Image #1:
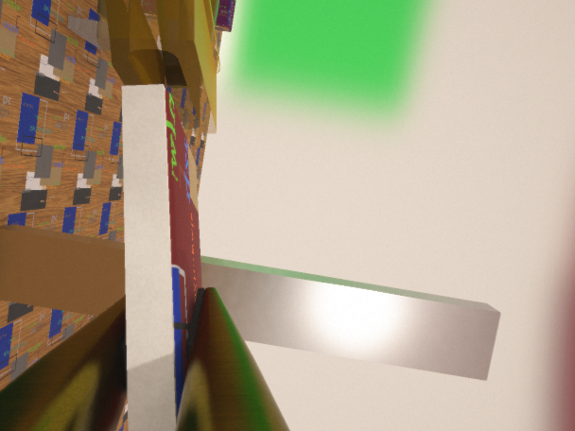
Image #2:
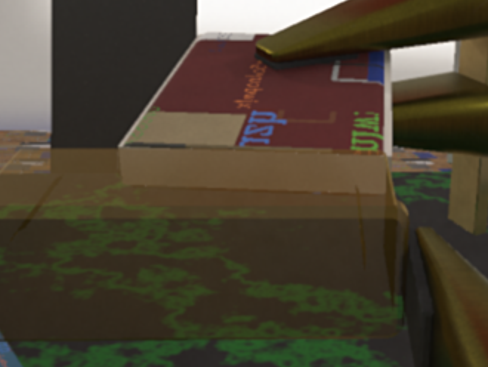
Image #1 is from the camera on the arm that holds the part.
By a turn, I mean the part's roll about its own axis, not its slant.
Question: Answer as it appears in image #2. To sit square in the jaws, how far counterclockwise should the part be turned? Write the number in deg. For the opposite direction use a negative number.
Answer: 0
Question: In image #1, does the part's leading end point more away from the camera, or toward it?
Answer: away
